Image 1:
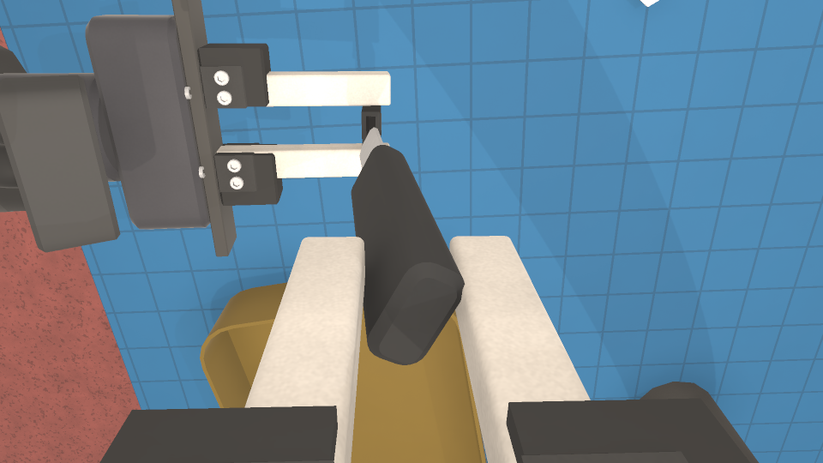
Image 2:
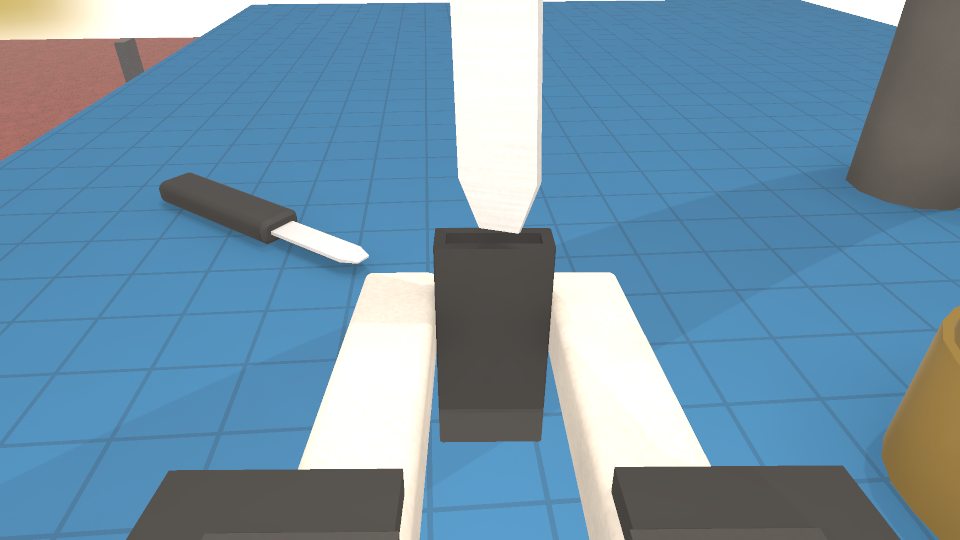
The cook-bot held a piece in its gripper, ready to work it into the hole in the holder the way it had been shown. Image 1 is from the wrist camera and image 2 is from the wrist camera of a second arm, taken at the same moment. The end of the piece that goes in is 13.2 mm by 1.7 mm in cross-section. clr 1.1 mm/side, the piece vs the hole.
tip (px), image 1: [367, 137]
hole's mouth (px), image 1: [371, 134]
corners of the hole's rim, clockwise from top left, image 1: [365, 116], [375, 116], [376, 152], [366, 152]
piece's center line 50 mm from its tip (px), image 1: [376, 173]
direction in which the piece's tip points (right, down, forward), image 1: [-0.14, -0.40, 0.90]
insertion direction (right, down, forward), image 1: [-0.04, -0.44, 0.90]
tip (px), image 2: [499, 229]
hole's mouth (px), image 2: [493, 238]
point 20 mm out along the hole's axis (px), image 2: [496, 114]
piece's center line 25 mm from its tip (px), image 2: [496, 62]
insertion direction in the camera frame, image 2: [-0.01, 0.87, 0.49]
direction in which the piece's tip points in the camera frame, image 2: [0.03, 0.92, 0.40]
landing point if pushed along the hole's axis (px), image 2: [499, 242]
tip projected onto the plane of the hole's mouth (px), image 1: [367, 136]
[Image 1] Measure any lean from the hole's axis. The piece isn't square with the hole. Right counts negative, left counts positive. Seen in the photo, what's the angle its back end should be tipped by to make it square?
5.4°
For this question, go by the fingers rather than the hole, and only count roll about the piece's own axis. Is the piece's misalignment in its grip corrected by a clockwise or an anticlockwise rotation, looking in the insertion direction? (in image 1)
Anticlockwise
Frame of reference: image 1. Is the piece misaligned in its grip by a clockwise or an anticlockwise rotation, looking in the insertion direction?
Clockwise
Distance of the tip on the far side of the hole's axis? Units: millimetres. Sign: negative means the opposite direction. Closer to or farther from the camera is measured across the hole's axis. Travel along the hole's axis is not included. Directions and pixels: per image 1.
1.0
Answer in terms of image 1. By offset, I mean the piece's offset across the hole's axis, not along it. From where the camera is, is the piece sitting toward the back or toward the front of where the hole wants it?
back
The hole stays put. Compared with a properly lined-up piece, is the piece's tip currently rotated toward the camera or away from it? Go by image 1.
The tip is rotated 2.8° away from the camera.
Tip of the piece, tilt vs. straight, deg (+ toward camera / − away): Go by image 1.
-2.8°
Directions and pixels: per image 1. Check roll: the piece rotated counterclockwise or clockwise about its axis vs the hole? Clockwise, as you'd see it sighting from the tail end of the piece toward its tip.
clockwise
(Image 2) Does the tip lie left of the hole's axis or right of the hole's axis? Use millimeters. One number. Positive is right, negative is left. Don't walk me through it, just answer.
0.9
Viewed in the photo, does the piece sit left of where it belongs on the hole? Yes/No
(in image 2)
No
